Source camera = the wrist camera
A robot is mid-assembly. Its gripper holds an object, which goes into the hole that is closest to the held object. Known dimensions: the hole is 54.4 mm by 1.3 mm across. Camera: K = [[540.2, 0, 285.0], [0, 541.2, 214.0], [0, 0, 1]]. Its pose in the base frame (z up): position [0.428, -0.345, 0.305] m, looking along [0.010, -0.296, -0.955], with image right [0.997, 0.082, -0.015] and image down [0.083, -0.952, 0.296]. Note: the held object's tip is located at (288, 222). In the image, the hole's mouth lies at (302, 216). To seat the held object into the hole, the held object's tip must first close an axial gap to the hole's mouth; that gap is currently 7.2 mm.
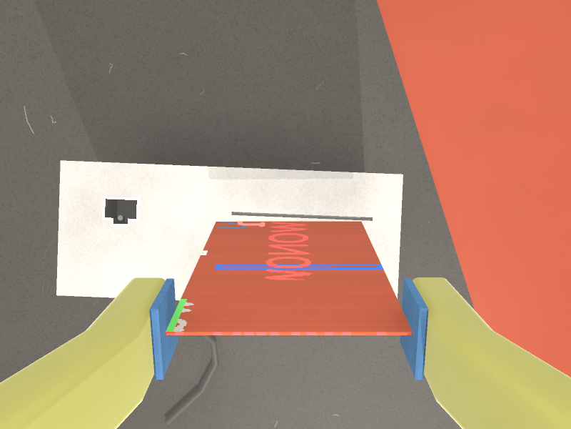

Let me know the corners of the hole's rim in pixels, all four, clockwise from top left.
(234, 211), (370, 217), (369, 220), (234, 215)
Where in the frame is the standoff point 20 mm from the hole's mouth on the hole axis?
(303, 217)
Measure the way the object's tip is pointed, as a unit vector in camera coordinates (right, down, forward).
[0.01, -0.27, 0.96]
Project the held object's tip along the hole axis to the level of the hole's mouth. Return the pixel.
(288, 221)
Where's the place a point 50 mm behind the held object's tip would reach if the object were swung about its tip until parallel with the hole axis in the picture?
(288, 229)
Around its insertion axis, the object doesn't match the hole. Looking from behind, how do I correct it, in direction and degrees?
Clockwise by 2°
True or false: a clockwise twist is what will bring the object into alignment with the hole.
True
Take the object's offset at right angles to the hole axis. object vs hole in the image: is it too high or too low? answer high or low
low
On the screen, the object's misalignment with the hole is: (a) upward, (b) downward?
(b) downward
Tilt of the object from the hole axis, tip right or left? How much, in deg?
0°
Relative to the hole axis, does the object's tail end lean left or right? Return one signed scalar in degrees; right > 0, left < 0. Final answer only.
0
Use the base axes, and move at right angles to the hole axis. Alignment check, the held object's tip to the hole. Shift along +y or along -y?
+y
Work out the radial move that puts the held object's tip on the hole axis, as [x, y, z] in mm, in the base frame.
[5.0, 2.4, -0.6]
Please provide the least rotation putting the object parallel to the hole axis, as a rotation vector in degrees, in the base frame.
[-14, -1, 0]
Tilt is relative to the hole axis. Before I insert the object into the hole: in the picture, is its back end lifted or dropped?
Dropped
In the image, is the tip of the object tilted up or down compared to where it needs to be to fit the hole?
up
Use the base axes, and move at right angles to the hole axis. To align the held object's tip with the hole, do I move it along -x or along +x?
+x
